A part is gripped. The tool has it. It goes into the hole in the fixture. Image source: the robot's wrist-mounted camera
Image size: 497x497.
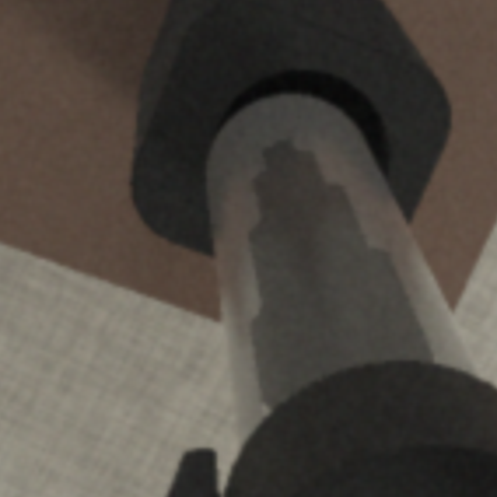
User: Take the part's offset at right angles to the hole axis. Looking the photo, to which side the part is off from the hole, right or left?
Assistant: Left
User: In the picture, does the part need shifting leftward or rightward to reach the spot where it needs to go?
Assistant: It needs shifting rightward.
